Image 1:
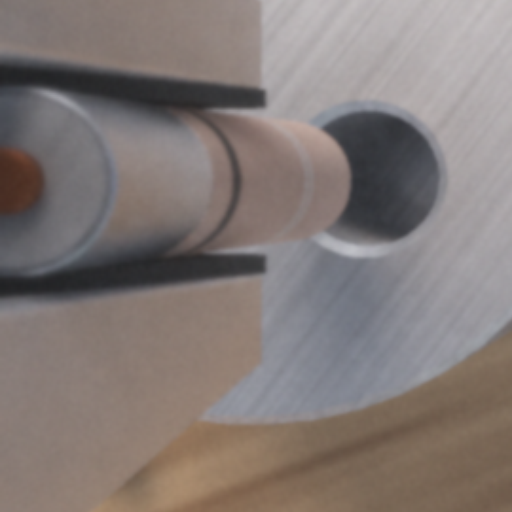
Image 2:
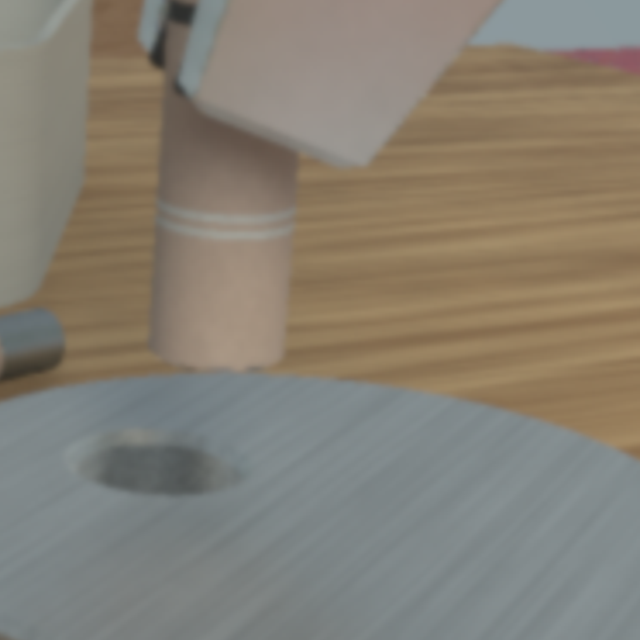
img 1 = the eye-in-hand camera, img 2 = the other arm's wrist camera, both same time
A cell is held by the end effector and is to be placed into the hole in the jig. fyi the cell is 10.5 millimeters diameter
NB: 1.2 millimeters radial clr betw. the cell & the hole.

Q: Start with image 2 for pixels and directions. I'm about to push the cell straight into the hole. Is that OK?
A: No. Move the cell 4 mm left and 1 mm toward the camera. Then slide it straight in.
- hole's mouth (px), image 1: (366, 178)
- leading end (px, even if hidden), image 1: (289, 181)
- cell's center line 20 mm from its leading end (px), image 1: (194, 181)
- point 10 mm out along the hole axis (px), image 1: (332, 178)
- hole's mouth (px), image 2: (158, 460)
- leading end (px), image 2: (215, 354)
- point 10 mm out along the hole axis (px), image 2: (165, 338)
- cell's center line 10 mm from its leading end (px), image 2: (224, 228)
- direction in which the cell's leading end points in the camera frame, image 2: [-0.04, 0.94, 0.33]
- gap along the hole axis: 9 mm
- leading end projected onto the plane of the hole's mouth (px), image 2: (208, 459)
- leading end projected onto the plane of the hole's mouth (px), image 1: (321, 181)
